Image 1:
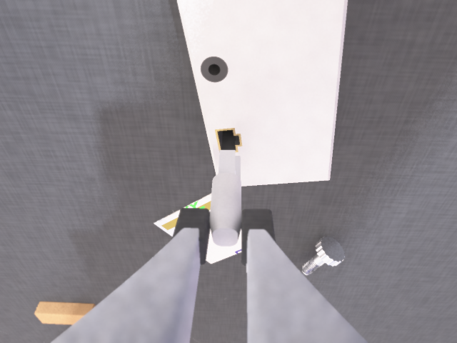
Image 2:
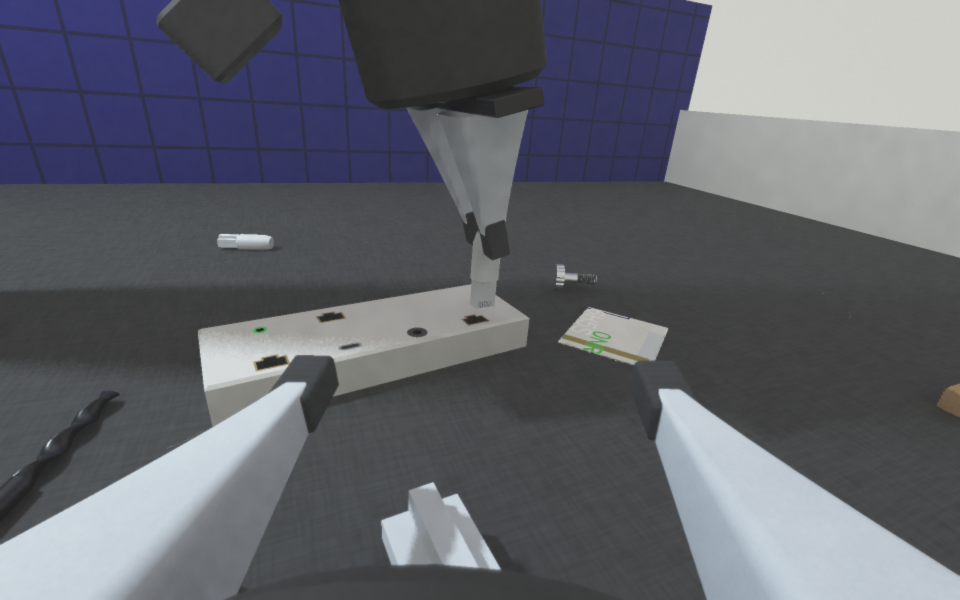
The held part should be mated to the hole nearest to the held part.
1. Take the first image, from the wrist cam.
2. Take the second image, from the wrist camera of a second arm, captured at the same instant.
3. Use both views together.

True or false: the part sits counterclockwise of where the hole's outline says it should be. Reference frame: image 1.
False.
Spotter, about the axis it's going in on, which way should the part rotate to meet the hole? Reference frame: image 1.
Counterclockwise
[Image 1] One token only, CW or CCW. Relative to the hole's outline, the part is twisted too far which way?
CW
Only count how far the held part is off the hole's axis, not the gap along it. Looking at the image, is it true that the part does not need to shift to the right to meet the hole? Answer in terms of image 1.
Yes
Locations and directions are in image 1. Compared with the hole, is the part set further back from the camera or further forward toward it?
Further back
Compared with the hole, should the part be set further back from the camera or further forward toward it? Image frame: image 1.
Further forward
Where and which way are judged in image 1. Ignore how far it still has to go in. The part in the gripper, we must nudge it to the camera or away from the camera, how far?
To the camera, 3.8 mm.
